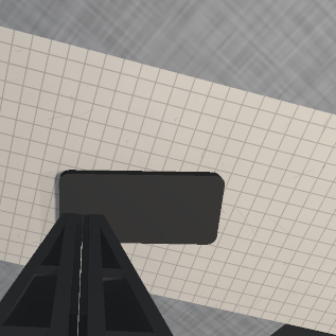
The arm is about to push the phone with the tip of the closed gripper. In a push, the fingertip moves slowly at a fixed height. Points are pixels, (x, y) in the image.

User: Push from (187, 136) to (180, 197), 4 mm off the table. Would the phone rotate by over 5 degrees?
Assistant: Yes.

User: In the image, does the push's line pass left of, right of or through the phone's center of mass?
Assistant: Right of it

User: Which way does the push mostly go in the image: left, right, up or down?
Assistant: down
